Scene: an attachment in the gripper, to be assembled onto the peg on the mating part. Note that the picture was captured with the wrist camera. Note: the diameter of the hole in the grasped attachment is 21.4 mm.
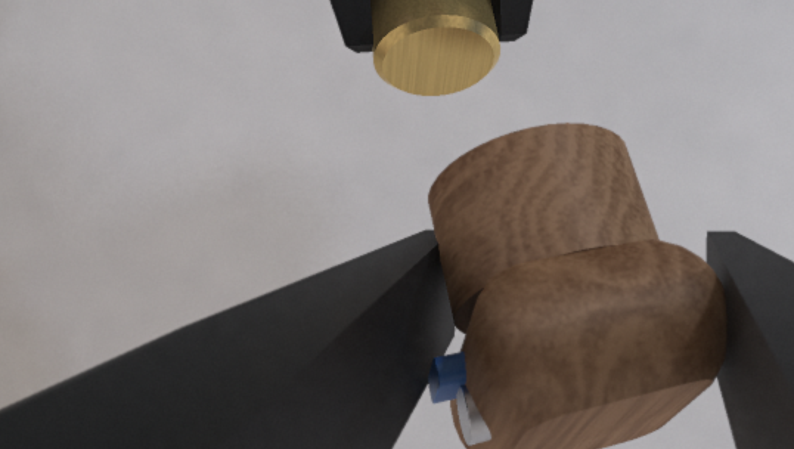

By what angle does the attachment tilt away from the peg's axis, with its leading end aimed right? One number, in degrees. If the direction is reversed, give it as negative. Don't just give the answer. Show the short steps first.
Leading end at (529, 178)
30 mm back along its center line: (581, 358)
If it were straight, that would be at (568, 358)
The difference has a component of 12.7 px right
At about 7.0 px/mm, that's 12.7 / 7.0 = 1.8 mm
Its tail end leans asin(1.8 / 30) = 3° that way, so its leading end points left
Final answer: -3
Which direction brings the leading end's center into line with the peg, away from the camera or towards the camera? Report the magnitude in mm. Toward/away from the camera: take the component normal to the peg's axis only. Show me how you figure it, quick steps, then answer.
Leading end at (529, 178), peg at (439, 63)
Gap along the axis ≈ 21.5 mm
Pushed straight on, it lands at (507, 72)
Its miss has a component of 21.4 px away from the camera
Scale that way ≈ 3.55 px/mm
Offset = 21.4 / 3.55 = 6.0 mm
Final answer: 6.0 mm towards
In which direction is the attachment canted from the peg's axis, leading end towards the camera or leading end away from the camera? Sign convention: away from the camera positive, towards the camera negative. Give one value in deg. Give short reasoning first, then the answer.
Leading end at (529, 178)
30 mm back along its center line: (581, 358)
If it were straight, that would be at (568, 358)
The difference has a component of 3.1 px away from the camera
At about 2.16 px/mm, that's 3.1 / 2.16 = 1.4 mm
Its tail end leans asin(1.4 / 30) = 3° that way, so its leading end points towards the camera
Final answer: -3
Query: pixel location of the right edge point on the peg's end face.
(493, 53)
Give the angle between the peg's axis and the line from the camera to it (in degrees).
52
